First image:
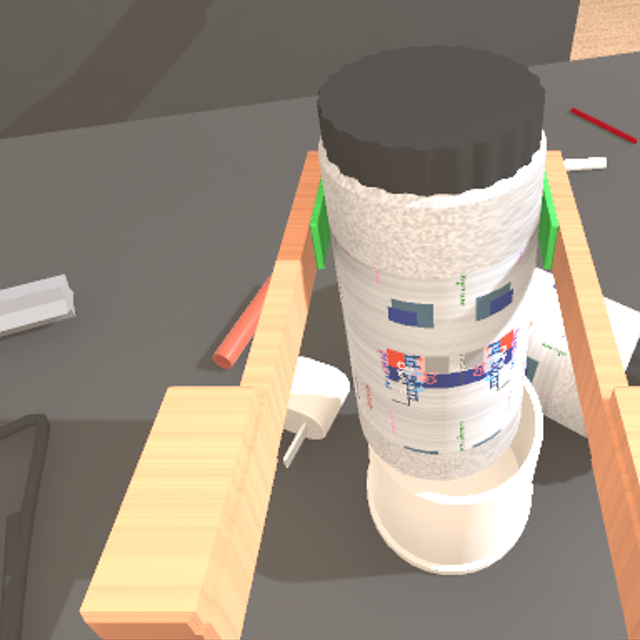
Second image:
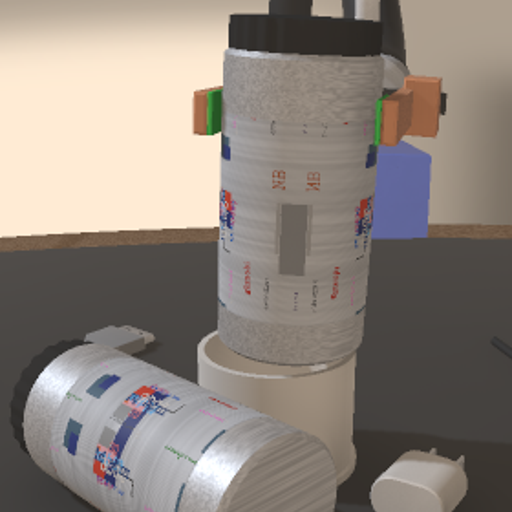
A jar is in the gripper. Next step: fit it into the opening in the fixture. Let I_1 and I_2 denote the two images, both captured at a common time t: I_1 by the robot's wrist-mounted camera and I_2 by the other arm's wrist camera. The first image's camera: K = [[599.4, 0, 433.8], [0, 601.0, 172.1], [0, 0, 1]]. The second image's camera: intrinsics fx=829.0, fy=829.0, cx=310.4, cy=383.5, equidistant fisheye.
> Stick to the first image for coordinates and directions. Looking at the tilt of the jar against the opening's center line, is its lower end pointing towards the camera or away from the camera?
Towards
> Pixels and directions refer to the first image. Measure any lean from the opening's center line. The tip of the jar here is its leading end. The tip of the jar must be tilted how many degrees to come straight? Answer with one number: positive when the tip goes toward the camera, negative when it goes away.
-2°
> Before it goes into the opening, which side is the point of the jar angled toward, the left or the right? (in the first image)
It's angled toward the right.
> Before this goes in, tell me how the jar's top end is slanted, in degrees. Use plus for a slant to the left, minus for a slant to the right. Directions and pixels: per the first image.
+3°
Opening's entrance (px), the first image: [455, 413]
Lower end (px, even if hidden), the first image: [439, 404]
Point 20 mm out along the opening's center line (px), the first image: [457, 381]
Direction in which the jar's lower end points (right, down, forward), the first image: [0.02, 0.82, 0.57]
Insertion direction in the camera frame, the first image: [-0.03, 0.80, 0.60]
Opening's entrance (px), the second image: [276, 346]
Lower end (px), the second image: [290, 337]
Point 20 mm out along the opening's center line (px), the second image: [276, 300]
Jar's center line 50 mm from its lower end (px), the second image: [295, 218]
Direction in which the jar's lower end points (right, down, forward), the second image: [-0.05, 0.89, 0.45]
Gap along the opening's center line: 5 mm
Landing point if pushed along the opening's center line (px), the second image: [289, 348]
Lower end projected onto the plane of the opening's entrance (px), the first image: [439, 411]
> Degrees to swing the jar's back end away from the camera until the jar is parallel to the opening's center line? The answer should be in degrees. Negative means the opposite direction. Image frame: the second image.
3
